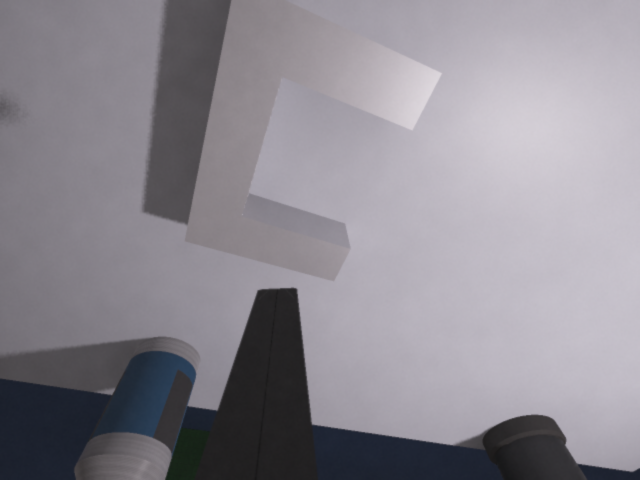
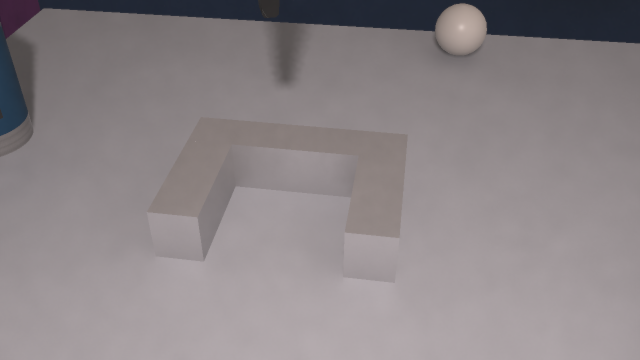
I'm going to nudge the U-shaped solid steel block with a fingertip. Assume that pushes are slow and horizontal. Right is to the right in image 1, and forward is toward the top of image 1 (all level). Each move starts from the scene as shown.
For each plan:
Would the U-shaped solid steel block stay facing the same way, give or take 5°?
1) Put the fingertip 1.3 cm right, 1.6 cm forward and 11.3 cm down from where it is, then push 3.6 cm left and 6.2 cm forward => No
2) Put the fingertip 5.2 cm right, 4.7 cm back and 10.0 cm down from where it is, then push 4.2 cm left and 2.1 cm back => No
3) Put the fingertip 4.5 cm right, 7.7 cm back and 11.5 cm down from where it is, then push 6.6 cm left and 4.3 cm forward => No
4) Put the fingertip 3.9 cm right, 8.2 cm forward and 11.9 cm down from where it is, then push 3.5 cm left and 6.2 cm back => Yes
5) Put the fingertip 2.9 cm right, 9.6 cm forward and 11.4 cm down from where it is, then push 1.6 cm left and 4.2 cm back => Yes
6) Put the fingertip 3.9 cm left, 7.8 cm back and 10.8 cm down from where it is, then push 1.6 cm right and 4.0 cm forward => Yes
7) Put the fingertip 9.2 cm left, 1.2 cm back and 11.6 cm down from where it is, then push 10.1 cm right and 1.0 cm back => No
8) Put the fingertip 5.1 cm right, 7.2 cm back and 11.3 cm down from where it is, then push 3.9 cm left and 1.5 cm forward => No
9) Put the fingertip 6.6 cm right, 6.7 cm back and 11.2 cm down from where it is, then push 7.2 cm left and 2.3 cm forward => No
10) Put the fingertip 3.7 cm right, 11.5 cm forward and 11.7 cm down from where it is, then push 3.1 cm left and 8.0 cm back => Yes
